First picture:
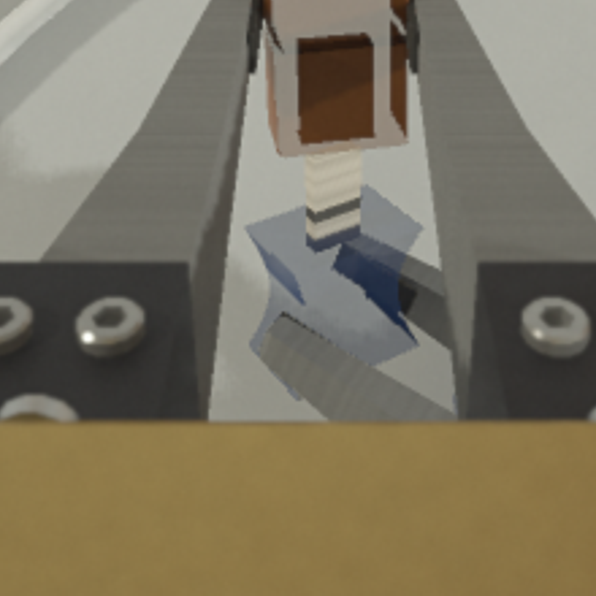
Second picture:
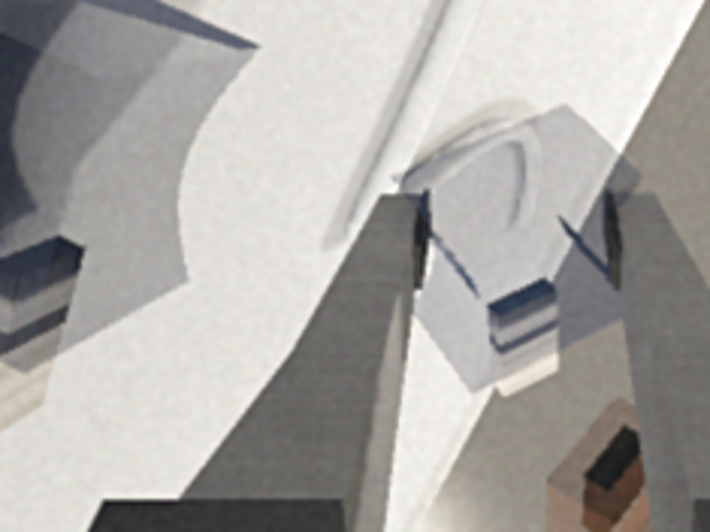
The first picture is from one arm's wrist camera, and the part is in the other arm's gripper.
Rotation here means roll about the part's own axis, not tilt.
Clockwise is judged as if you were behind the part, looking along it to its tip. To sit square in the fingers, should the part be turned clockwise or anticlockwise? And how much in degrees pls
clockwise, 31°
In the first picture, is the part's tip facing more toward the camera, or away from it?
toward
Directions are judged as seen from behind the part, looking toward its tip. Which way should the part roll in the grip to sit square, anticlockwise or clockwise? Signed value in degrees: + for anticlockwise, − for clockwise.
-31
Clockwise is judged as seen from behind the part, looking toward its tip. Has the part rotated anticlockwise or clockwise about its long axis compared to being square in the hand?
anticlockwise
